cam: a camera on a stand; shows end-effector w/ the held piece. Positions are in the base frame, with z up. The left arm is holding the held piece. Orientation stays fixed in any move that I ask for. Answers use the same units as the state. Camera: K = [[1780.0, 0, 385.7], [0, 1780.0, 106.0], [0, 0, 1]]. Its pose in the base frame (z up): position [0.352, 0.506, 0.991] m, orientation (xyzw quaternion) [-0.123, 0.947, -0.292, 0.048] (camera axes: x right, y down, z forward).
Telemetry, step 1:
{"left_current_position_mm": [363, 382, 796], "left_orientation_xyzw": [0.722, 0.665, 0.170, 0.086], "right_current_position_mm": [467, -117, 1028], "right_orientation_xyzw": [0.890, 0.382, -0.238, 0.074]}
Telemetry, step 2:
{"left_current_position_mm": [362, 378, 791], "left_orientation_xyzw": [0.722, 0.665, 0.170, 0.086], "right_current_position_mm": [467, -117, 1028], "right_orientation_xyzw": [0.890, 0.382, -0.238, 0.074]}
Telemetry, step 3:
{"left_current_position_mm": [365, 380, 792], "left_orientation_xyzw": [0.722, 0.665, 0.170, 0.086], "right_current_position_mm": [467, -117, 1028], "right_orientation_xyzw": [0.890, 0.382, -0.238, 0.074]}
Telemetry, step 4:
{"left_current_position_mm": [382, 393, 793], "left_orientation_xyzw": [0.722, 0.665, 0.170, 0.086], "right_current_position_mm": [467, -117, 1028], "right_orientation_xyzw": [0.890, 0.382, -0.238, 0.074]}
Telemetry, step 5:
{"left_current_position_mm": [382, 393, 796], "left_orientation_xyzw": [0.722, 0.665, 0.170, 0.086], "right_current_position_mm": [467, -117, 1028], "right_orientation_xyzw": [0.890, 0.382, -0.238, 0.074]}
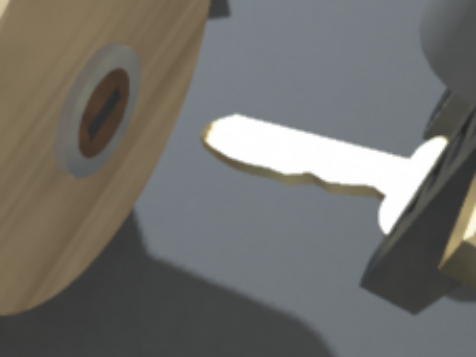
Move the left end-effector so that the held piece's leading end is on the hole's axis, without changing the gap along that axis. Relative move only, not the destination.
[0, 0, -4]
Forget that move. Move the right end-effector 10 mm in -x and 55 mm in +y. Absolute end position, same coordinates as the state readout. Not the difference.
[457, -62, 1028]
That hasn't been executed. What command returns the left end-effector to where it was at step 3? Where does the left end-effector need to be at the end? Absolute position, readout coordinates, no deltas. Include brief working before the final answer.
Now at [382, 393, 796]
Move by [-17, -13, -4]
x: 382 - 17 = 365
y: 393 - 13 = 380
z: 796 - 4 = 792
Answer: [365, 380, 792]
